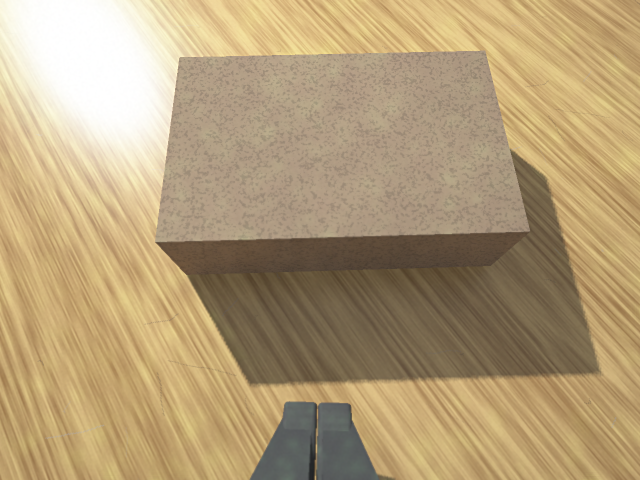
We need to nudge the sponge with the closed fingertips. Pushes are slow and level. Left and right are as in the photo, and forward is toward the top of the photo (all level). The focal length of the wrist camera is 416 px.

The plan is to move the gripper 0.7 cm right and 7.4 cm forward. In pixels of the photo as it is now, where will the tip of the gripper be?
(338, 162)

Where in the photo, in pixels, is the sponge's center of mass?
(336, 162)

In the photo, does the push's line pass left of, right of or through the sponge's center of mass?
Through it

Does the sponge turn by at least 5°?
No.
